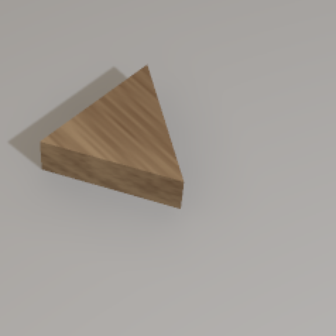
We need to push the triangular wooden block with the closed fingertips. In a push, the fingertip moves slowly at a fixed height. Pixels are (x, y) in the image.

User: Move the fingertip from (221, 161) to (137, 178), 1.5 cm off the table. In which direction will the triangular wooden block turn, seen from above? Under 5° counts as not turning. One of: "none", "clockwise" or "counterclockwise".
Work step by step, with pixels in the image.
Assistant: In the image, it goes mostly left.
The center of mass is at (123, 142).
The push's line passes below the center of mass.
Pushing left, below the center of mass, turns it clockwise.
Answer: clockwise
